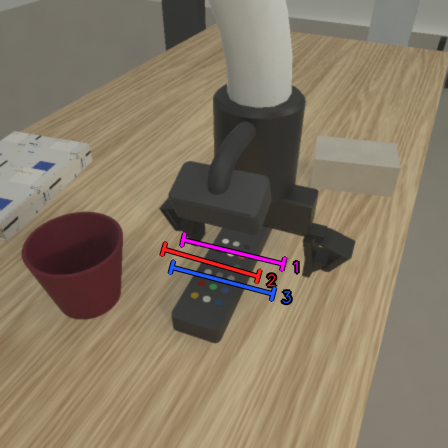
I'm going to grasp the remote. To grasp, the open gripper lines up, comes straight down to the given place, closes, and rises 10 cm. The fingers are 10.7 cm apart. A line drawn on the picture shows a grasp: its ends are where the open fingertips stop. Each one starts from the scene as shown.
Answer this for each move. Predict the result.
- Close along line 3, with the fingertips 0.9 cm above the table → It's held firmly, and lifts cleanly.
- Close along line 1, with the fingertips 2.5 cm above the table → The fingers miss it, and close on air.
